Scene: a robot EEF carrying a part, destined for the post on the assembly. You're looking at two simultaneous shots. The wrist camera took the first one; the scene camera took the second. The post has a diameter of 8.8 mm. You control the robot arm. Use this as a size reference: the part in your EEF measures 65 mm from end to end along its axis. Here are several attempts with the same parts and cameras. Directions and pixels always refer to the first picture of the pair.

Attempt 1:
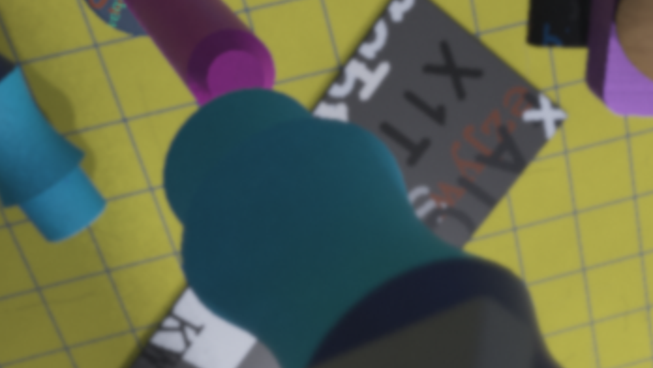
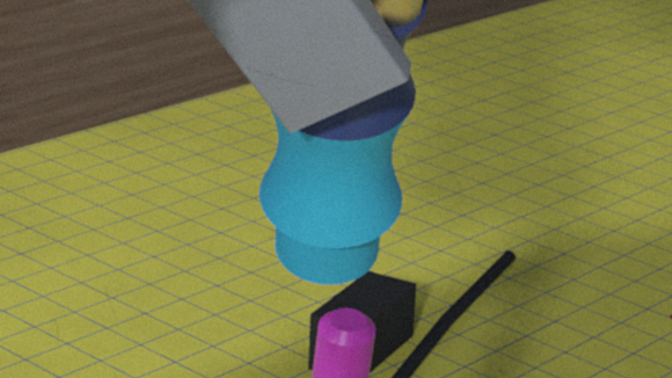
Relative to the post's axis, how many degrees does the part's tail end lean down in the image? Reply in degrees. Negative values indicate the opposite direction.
+8
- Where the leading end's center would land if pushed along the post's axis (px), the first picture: [207, 116]

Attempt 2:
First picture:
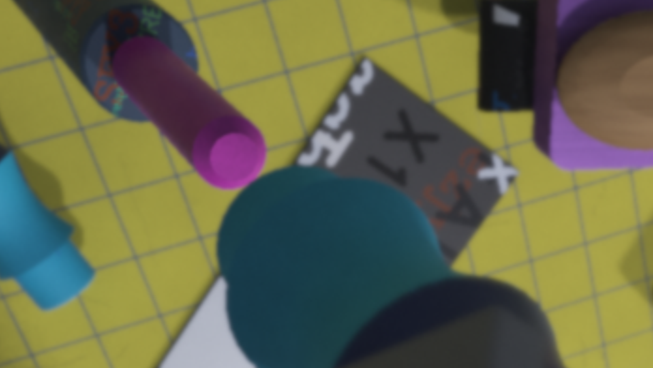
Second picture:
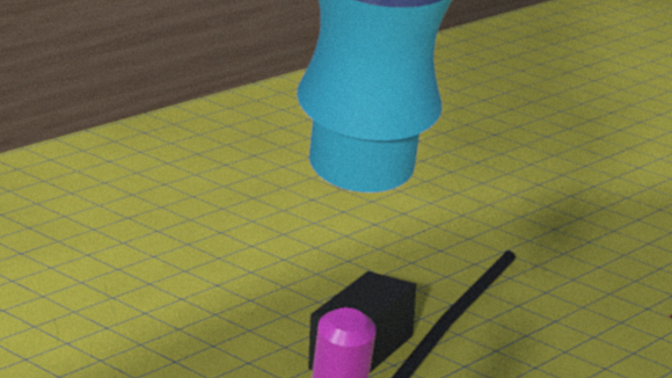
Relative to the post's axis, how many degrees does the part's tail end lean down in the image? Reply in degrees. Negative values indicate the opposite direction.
0
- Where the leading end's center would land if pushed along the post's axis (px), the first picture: [207, 152]
